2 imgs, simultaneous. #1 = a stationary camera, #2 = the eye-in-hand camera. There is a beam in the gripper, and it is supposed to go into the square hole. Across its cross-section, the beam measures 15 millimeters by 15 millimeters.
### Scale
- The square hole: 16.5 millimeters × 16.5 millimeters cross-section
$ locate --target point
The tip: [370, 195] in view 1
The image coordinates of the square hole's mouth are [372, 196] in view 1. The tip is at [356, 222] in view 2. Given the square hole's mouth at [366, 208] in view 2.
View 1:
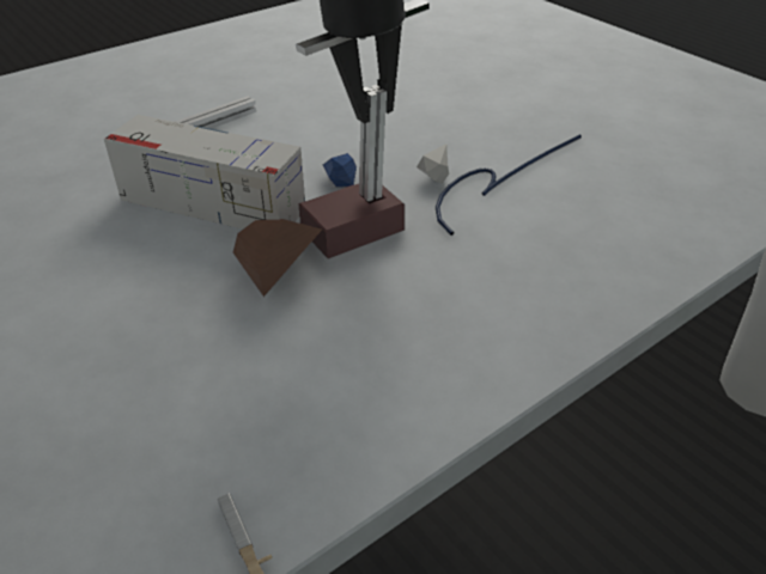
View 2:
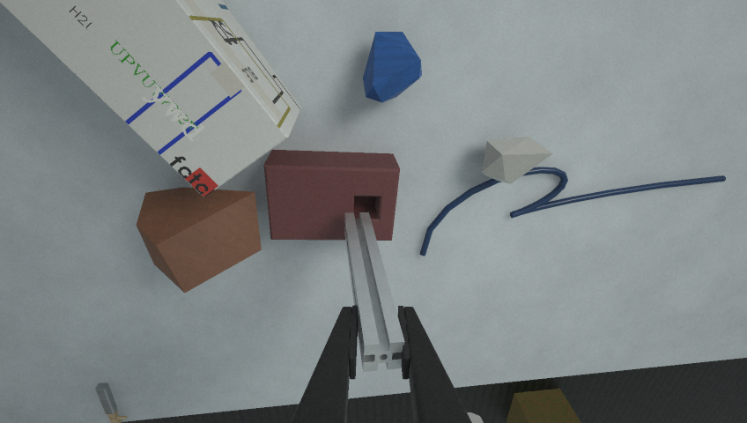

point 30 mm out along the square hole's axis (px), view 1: [372, 167]
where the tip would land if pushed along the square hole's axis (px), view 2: [356, 217]
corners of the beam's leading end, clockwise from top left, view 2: [344, 212], [368, 212], [367, 232], [344, 233]
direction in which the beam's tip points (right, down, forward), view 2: [-0.13, -0.49, 0.86]
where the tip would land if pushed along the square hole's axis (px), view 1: [370, 201]

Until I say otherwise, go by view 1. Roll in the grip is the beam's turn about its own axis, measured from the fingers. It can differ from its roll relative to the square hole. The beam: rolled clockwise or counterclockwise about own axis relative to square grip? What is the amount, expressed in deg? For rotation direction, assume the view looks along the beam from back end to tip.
clockwise, 2°

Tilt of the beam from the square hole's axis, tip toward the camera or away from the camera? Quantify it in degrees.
toward, 1°

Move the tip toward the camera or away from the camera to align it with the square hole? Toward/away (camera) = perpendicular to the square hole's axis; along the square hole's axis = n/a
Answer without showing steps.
away

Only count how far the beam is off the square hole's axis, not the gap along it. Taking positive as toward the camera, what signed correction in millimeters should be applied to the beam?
-9.0 mm
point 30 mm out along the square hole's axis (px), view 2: [370, 233]
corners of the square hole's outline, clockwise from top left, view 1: [360, 194], [375, 189], [385, 197], [369, 203]

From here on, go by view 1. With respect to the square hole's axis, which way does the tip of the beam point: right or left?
left

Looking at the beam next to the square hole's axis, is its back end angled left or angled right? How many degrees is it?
right, 2°
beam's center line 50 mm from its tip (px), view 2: [366, 273]
